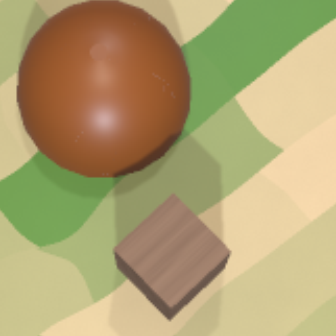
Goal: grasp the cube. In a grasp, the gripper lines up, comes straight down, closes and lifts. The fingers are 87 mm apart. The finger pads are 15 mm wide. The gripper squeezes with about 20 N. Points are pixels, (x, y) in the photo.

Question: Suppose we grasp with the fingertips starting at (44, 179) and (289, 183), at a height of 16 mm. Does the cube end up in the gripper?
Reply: No.
